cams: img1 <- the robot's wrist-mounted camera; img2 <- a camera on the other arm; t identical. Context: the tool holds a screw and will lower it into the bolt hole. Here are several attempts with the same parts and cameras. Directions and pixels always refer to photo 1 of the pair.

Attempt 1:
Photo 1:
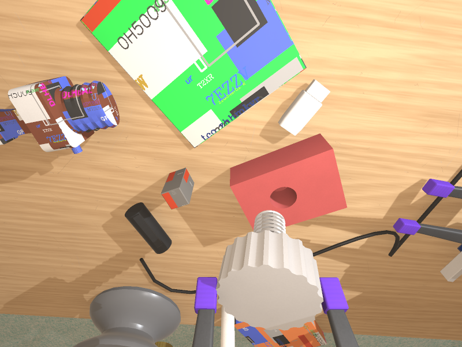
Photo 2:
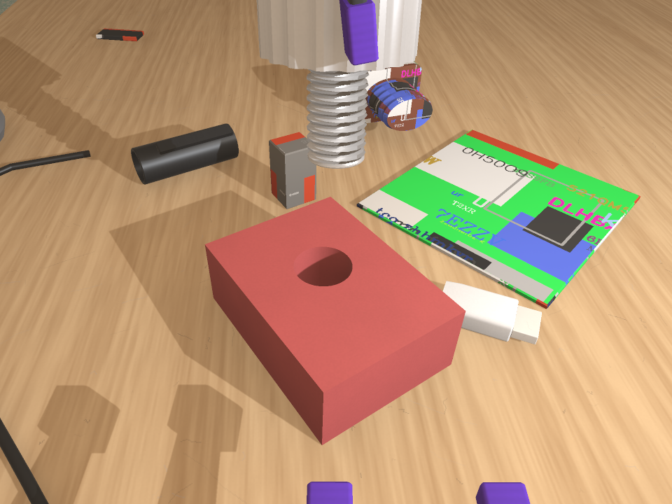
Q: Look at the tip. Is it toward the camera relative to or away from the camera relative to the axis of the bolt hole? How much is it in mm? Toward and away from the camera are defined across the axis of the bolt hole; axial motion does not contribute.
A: toward, 11.1 mm
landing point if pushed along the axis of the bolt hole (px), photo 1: [263, 190]

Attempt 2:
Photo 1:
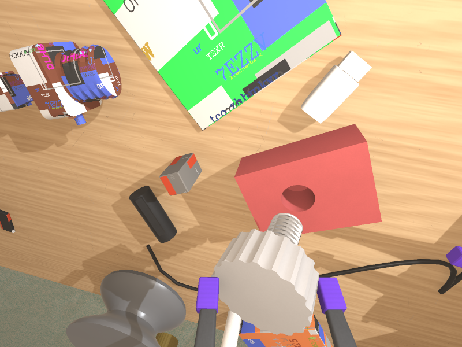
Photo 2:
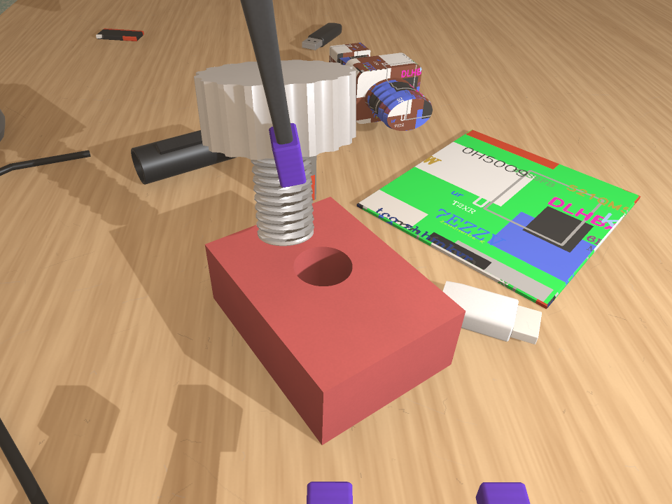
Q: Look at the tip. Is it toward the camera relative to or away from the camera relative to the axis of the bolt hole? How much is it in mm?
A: away, 11.4 mm
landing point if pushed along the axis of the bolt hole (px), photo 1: [287, 212]

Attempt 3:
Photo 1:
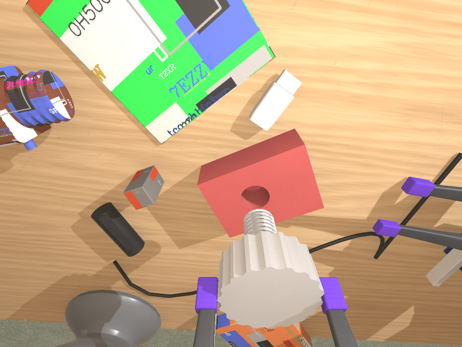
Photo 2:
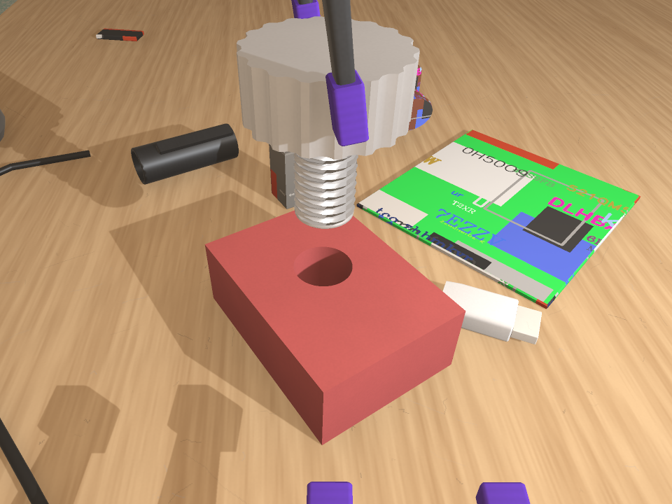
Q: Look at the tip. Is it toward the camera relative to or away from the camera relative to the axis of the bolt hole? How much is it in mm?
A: 0.0 mm
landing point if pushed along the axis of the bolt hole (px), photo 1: [255, 197]
